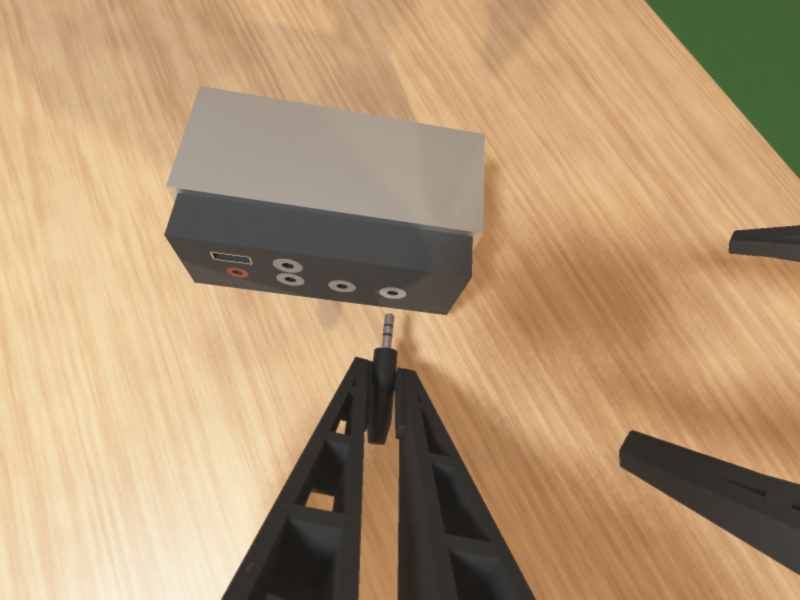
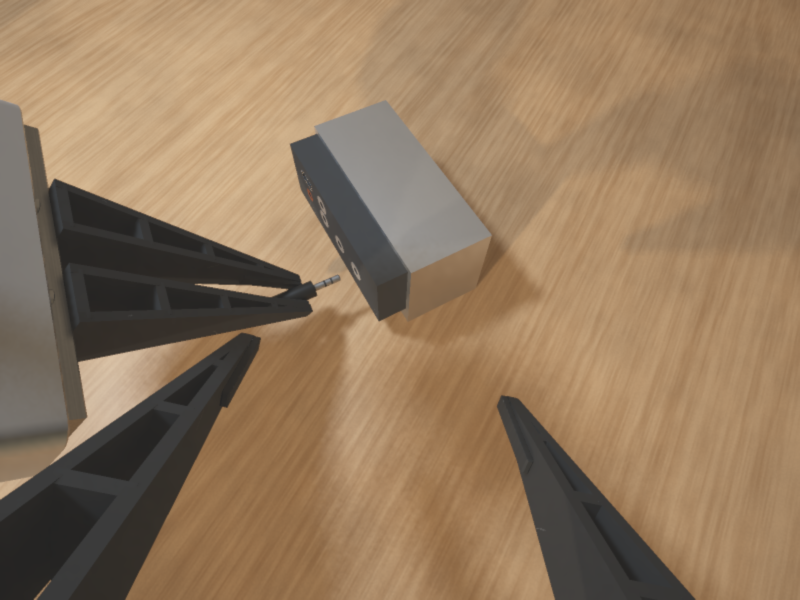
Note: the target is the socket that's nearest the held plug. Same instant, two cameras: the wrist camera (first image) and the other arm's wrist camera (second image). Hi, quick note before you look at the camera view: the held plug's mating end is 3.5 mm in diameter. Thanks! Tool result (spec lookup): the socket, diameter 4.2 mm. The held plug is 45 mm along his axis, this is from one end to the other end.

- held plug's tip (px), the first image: (389, 314)
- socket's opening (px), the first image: (392, 293)
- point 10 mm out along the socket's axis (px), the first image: (390, 318)
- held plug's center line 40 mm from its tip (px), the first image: (378, 427)
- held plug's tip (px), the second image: (339, 277)
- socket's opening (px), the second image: (355, 271)
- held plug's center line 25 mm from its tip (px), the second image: (292, 297)
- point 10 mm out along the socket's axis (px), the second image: (337, 279)
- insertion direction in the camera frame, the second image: [0.87, -0.42, 0.24]
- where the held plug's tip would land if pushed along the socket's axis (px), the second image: (355, 270)
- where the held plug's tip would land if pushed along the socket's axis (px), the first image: (391, 292)
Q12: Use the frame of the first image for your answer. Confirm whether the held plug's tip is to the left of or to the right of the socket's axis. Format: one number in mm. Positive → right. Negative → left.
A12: -0.3
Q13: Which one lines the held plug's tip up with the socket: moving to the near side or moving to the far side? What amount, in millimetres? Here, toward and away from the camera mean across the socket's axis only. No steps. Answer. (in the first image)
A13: far side, 0.5 mm
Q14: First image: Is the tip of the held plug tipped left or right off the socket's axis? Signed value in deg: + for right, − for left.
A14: 0
